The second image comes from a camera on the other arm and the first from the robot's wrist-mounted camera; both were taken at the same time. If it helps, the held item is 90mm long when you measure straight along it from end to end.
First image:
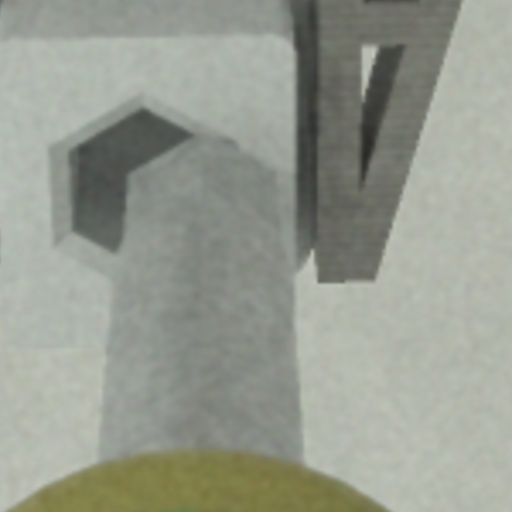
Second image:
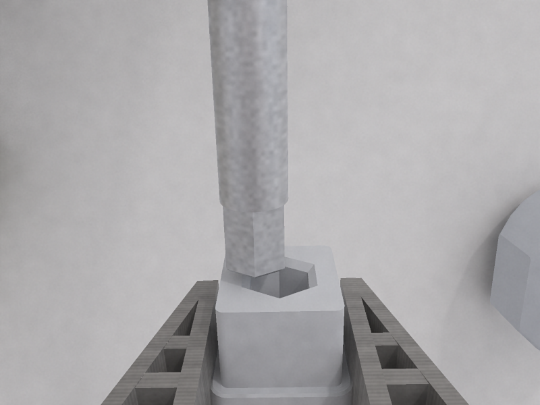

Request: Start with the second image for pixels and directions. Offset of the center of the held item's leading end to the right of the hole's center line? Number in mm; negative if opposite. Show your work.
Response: Tip at (256, 264), hole at (279, 275)
Gap along the axis ≈ 1.9 mm
Pushed straight in, it lands at (256, 275)
Its miss has a component of 22.5 px to the left
Scale that way ≈ 6.93 px/mm
Offset = 22.5 / 6.93 = 3.2 mm
=> -3.2
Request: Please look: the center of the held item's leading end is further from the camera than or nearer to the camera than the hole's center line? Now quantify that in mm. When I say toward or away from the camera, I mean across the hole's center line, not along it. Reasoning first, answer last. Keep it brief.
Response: The second image: tip at (256, 264), hole at (279, 275)
The first image: tip at (203, 208), hole at (145, 196)
Let g be the gap along the axis, d the offset away from the second image's camera, and s the offset to the right in the second image
s ≈ -3.2 mm
In the second image it looks 1.6 mm out along the axis: 0.87 g + 0.5 d + 0.01 s = 1.6
In the first image it looks 0.5 mm out along the axis: 0.36 g + 0.93 d + 0.09 s = 0.5
Solving: g = 1.8 mm, d = 0.2 mm
=> Further, 0.2 mm
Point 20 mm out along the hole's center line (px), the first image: (137, 344)
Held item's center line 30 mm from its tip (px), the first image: (200, 455)
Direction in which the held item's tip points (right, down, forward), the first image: [0.03, -0.48, 0.87]
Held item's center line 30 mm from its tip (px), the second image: (248, 45)
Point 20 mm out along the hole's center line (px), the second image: (276, 140)
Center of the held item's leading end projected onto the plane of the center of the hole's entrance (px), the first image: (203, 196)
